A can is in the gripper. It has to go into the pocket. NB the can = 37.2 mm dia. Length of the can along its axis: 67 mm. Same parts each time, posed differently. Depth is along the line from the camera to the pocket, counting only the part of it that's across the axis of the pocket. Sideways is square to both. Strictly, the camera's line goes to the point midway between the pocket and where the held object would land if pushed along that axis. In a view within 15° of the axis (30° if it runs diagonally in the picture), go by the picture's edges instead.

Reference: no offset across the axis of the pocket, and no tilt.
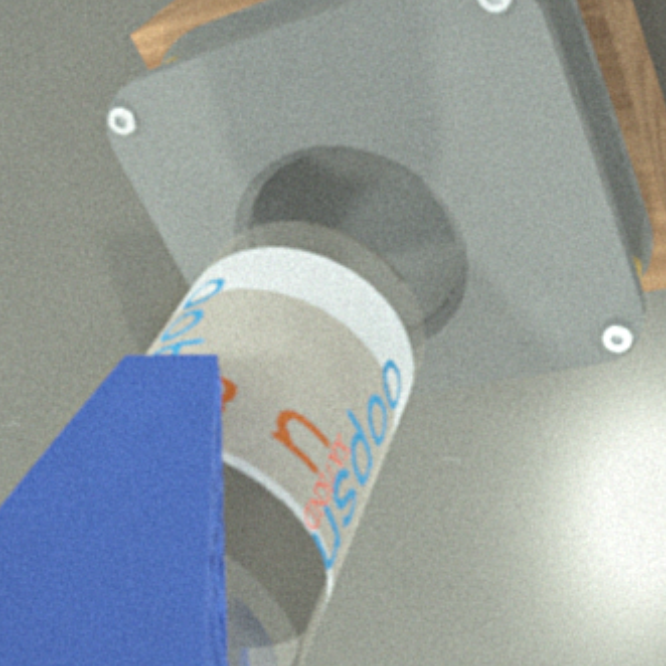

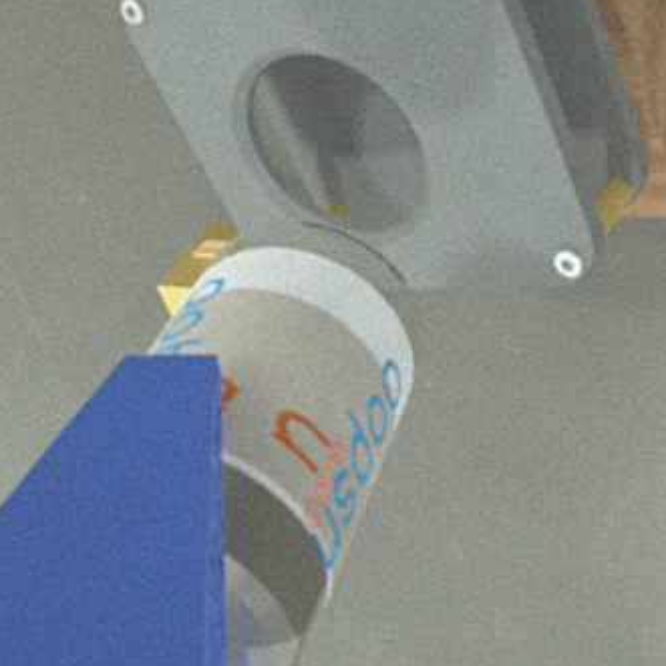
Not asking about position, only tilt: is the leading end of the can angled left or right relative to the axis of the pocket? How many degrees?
7° left
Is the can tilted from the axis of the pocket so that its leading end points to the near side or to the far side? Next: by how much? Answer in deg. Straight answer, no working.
16° to the far side
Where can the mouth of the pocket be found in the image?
(327, 152)

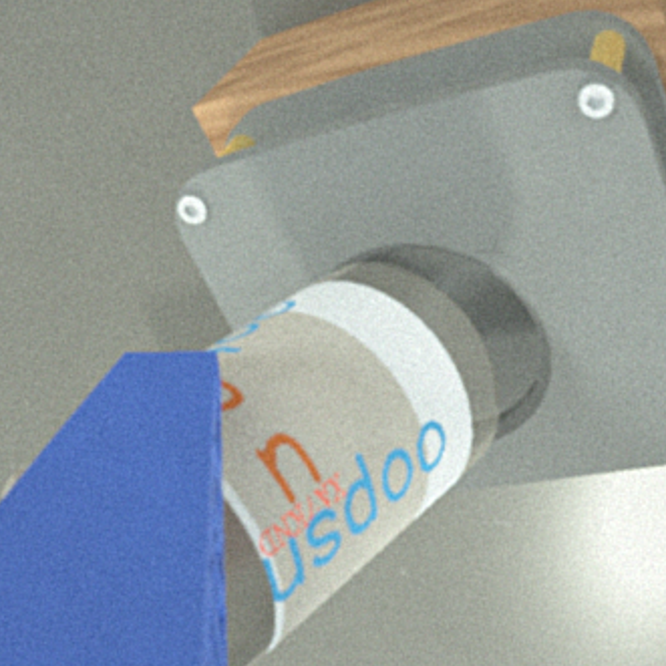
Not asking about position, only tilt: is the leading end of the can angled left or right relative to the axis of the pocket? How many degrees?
21° right
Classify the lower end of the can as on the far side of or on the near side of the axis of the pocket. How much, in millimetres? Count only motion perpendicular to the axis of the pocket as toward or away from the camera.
5.5 mm to the near side
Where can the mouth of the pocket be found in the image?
(427, 352)

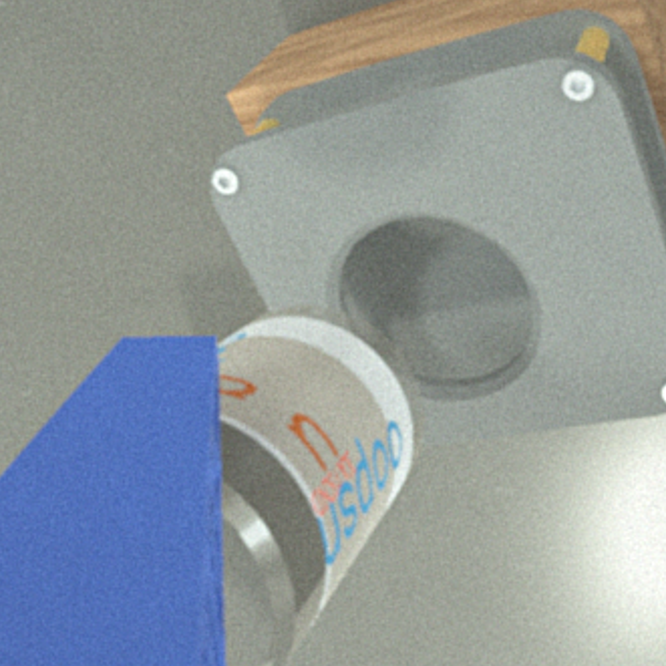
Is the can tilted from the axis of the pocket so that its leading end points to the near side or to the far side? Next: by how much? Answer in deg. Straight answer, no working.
18° to the far side
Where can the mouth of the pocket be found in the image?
(431, 311)

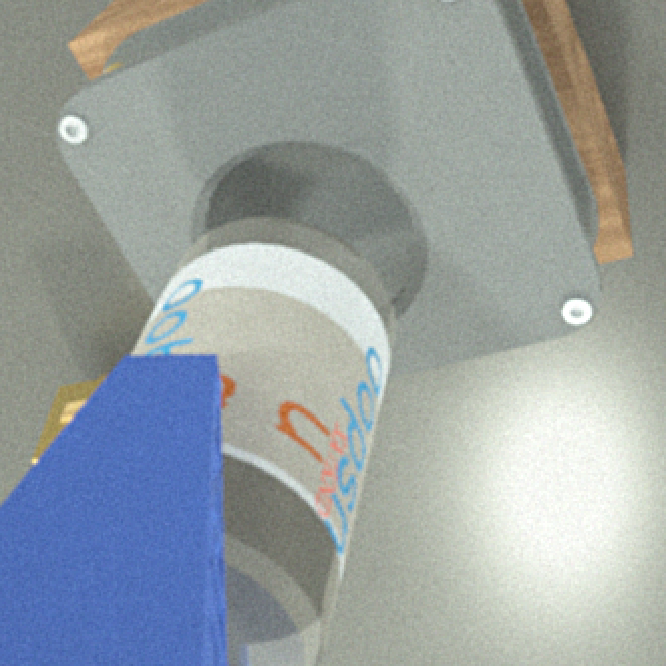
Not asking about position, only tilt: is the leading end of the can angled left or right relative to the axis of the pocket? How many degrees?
0°
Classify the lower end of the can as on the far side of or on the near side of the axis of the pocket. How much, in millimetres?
0.0 mm
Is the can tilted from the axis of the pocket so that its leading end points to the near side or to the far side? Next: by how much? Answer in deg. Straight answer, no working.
0°
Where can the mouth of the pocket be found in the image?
(306, 248)

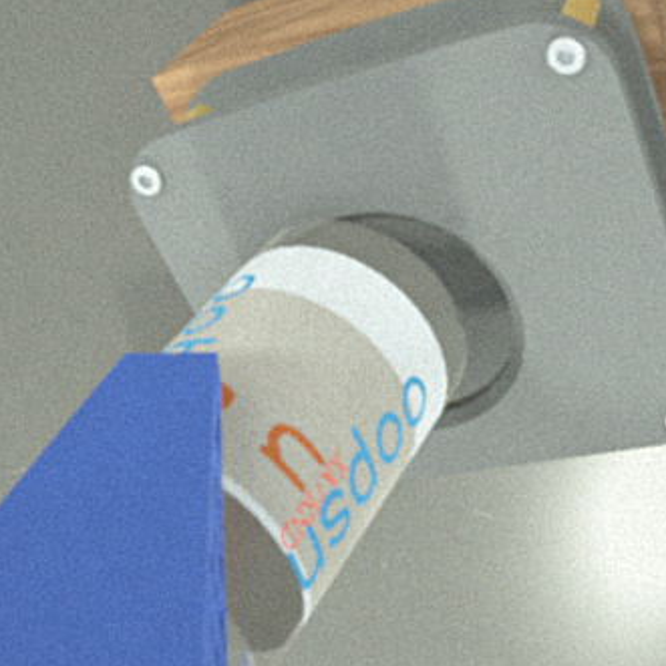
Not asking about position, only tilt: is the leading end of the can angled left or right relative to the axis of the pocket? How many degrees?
9° right
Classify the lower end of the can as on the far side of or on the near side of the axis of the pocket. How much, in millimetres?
2.3 mm to the near side
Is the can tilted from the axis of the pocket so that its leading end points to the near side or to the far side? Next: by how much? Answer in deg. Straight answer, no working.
6° to the near side
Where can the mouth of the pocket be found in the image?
(393, 328)

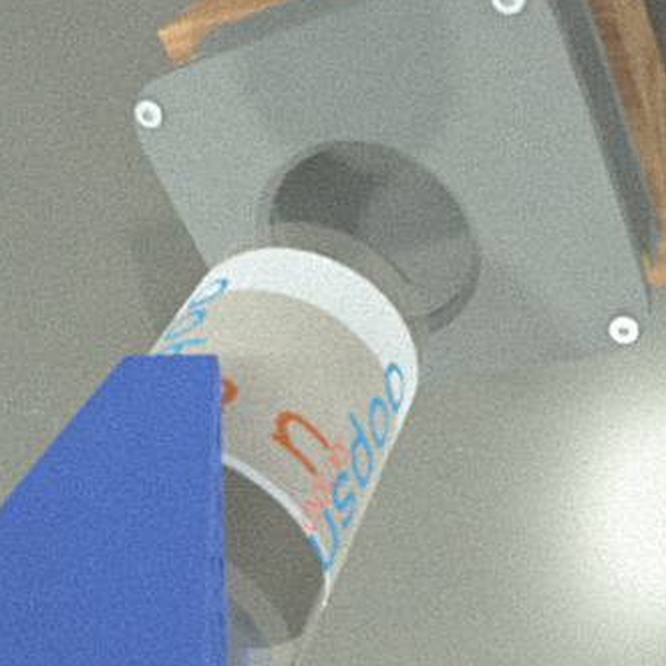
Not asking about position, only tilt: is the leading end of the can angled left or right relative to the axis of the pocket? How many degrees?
0°
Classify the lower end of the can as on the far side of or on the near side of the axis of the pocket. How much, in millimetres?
2.4 mm to the near side
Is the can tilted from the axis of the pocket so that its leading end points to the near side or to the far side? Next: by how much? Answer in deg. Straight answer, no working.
0°
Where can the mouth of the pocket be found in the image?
(365, 246)

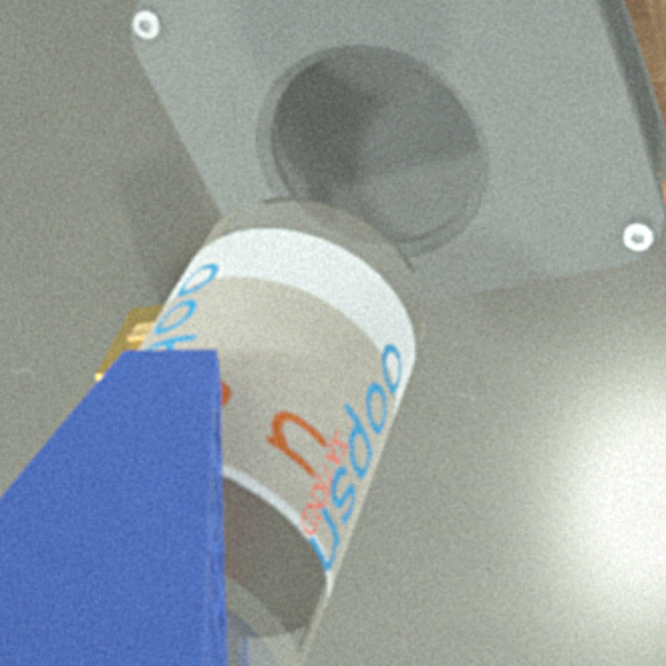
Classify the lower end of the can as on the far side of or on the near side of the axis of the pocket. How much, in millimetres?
7.4 mm to the far side
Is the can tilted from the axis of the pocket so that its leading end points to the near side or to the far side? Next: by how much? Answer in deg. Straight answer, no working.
6° to the near side
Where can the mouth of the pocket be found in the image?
(370, 157)
